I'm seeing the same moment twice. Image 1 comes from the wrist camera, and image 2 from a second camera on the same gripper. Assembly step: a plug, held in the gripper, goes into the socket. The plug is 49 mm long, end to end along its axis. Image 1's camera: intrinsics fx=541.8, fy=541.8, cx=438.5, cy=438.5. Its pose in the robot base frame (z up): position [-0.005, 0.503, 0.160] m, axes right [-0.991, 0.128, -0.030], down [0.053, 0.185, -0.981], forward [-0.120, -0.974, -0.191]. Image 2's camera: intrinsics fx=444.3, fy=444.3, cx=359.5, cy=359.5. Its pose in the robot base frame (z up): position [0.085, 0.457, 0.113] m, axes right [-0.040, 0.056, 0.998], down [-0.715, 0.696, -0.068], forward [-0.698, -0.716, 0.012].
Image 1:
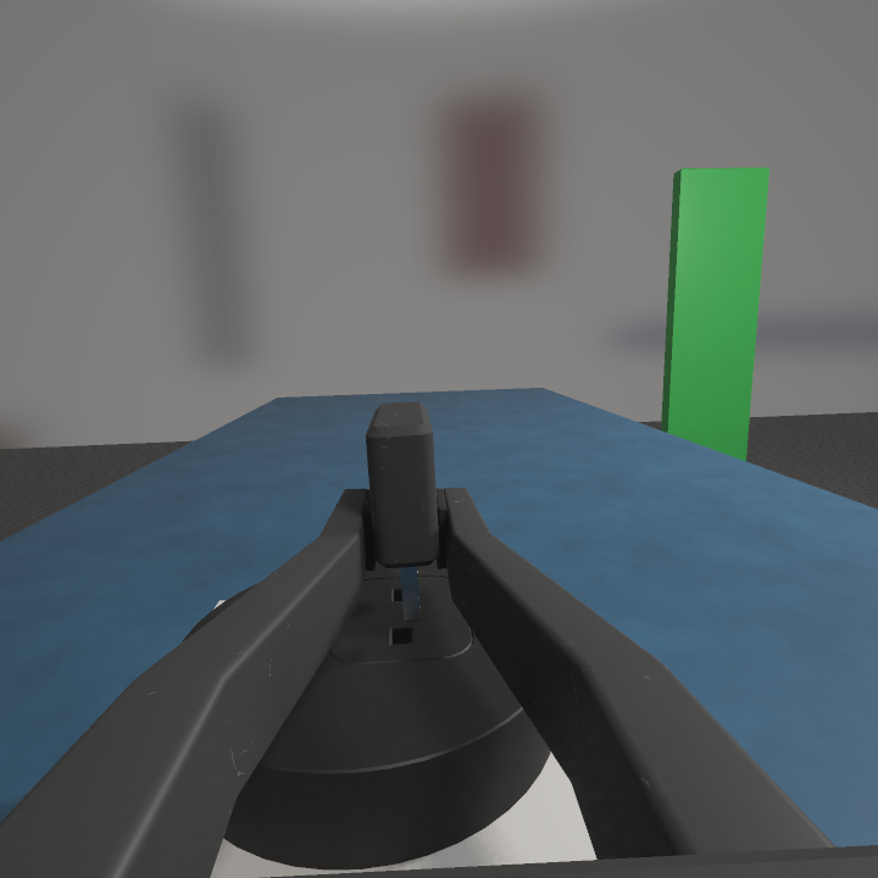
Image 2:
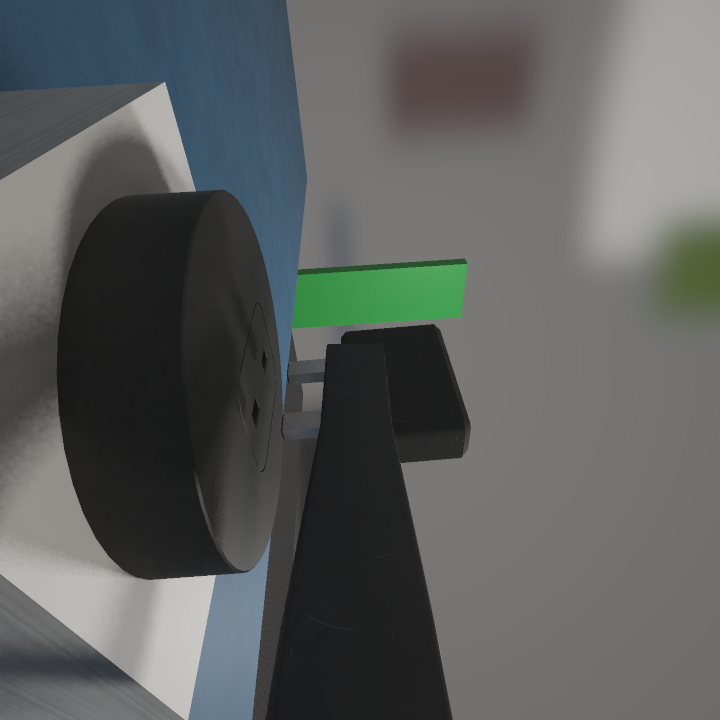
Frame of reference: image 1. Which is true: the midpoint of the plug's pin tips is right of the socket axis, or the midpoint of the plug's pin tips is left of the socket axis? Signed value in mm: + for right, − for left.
+2.9
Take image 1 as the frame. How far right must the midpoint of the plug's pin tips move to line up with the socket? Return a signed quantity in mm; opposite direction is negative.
-2.9
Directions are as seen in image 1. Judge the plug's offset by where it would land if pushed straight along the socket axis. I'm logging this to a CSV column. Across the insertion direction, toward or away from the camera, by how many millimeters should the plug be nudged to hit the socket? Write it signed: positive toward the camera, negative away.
-3.8
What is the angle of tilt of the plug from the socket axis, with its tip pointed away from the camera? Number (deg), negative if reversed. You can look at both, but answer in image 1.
0
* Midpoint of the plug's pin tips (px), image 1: (411, 594)
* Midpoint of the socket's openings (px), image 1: (401, 612)
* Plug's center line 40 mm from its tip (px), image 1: (401, 447)
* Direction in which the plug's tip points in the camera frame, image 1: [0.05, 0.98, 0.19]
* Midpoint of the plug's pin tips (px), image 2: (285, 398)
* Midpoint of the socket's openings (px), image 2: (260, 383)
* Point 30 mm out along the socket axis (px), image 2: (362, 376)
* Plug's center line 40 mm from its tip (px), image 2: (421, 386)
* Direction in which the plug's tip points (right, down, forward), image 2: [-1.00, 0.09, 0.00]
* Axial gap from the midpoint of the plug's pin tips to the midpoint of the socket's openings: 7.1 mm
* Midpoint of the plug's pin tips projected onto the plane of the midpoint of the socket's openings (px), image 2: (261, 400)
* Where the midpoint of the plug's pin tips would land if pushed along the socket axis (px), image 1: (412, 619)
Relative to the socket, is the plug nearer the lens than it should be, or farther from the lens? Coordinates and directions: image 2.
Nearer
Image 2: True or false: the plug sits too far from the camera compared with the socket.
False
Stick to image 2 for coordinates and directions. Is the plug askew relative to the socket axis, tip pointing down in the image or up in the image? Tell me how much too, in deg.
Down, 1 degree
